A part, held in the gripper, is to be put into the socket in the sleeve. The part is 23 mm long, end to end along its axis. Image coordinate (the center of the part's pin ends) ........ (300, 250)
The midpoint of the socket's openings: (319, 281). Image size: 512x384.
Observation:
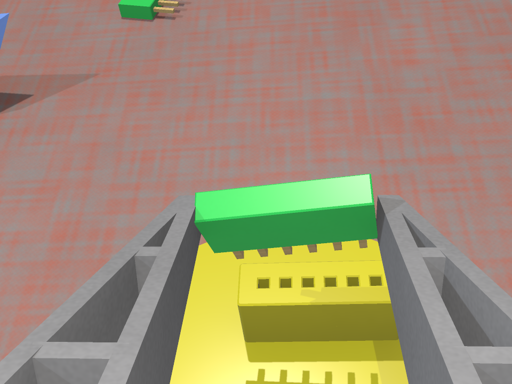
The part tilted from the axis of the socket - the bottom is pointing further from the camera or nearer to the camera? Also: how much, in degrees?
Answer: Further, 13 deg
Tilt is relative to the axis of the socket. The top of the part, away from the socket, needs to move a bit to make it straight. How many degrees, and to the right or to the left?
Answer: 7° to the right
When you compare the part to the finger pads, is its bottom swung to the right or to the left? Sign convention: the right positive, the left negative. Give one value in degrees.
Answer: +10
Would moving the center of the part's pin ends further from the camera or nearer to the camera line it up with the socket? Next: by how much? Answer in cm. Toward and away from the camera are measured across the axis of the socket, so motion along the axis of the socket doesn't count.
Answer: Further, 0.33 cm
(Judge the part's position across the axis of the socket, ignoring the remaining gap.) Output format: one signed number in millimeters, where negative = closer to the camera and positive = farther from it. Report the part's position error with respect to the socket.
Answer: -3.3
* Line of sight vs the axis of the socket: 34 deg
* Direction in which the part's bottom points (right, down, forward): [0.21, 0.47, 0.86]
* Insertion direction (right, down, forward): [0.08, 0.67, 0.74]
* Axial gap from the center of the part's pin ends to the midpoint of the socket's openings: 1.64 cm
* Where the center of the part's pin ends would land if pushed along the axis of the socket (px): (303, 294)
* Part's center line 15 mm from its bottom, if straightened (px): (298, 201)
